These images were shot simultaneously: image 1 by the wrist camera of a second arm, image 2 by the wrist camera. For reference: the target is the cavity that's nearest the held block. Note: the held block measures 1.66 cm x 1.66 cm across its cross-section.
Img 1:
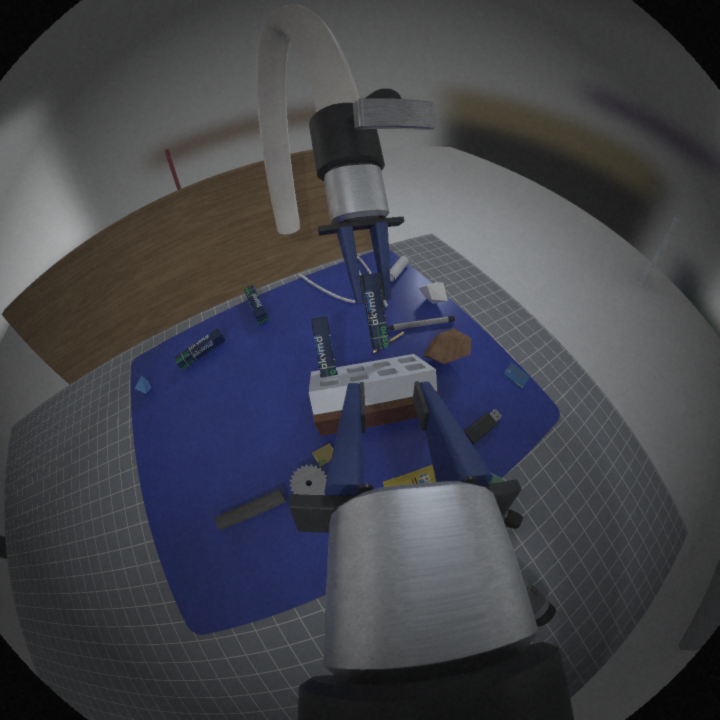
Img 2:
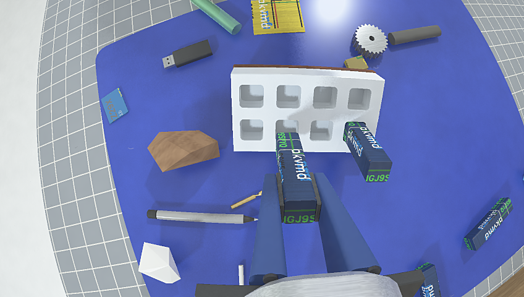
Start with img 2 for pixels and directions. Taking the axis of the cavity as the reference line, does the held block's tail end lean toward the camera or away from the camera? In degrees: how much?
0°
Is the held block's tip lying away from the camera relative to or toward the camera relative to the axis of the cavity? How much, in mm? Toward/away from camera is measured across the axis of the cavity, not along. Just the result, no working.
0 mm
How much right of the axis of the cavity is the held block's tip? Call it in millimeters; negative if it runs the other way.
-1
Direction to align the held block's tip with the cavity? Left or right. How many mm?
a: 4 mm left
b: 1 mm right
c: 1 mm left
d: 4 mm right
b
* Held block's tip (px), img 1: (380, 346)
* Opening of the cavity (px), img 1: (381, 364)
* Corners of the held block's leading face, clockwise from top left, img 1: (371, 346), (386, 343), (389, 346), (374, 349)
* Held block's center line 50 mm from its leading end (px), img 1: (373, 299)
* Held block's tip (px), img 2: (287, 142)
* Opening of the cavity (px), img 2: (287, 130)
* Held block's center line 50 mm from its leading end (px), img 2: (294, 182)
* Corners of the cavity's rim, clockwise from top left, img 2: (275, 119), (299, 120), (297, 141), (275, 140)
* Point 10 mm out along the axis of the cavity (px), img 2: (287, 136)
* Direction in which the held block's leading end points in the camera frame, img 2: [-0.01, -0.49, 0.87]
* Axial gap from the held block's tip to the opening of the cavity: 19 mm
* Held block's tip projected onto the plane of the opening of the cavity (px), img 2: (285, 131)
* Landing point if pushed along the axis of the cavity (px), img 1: (382, 364)
